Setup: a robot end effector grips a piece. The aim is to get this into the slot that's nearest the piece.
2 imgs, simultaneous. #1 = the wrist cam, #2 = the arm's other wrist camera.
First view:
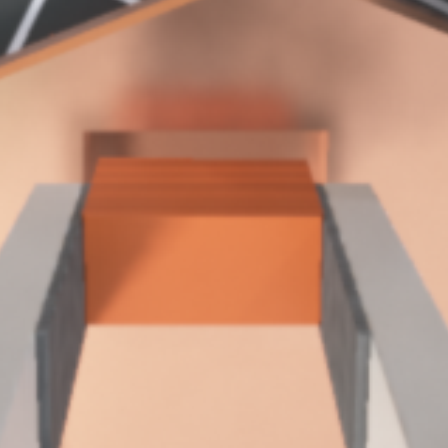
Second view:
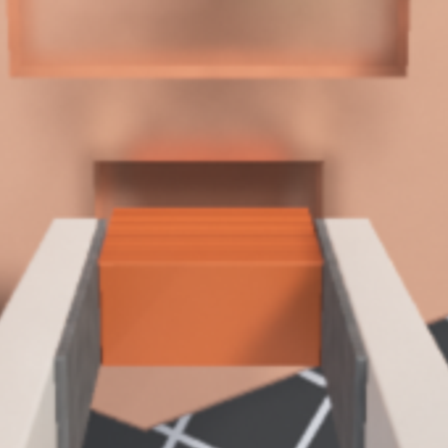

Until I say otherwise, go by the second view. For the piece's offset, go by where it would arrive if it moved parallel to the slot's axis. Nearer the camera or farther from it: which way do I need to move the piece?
Nearer the camera.
